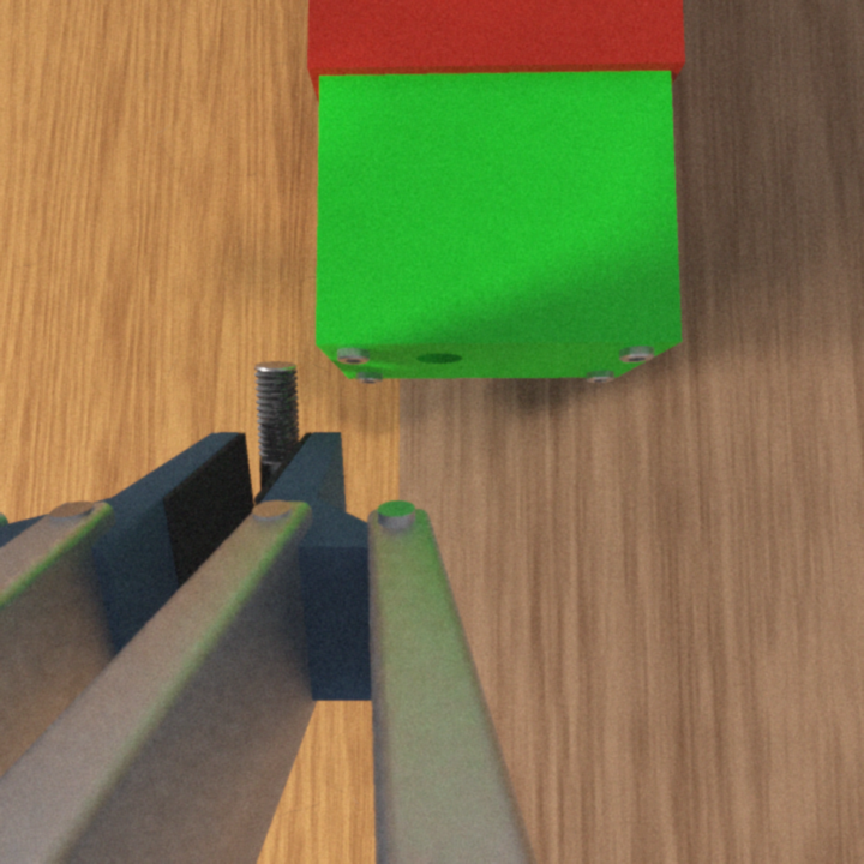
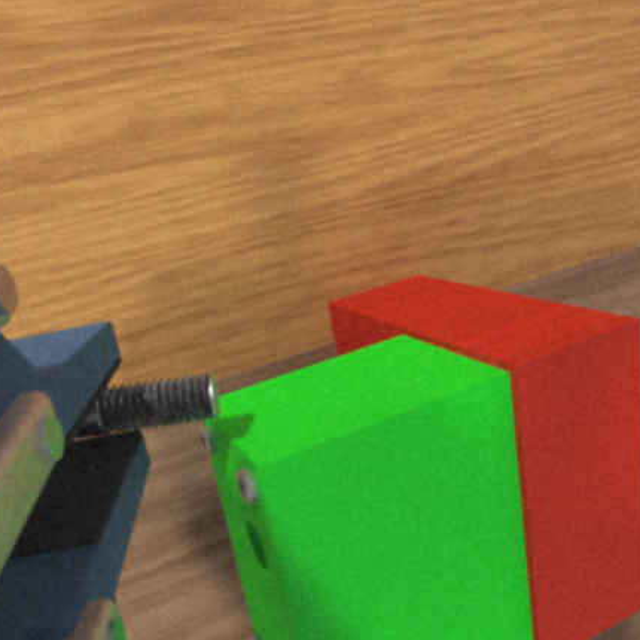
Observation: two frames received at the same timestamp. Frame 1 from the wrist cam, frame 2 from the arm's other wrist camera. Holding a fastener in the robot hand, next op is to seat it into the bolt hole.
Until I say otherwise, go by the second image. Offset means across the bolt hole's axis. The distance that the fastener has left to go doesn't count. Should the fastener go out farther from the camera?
Yes
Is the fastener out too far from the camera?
No
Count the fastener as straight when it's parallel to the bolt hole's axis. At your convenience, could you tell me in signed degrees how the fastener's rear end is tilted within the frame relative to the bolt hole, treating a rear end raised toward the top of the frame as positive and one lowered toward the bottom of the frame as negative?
+13°
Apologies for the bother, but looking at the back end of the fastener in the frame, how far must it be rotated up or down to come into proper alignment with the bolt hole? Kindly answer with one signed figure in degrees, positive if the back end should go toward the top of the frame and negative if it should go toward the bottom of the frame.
-13°
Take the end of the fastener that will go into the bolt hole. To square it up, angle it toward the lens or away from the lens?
Away from the lens
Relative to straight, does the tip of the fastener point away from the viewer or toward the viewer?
toward
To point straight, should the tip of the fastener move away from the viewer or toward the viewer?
away
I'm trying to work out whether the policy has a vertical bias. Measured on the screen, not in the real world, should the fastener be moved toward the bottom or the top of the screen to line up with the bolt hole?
Bottom
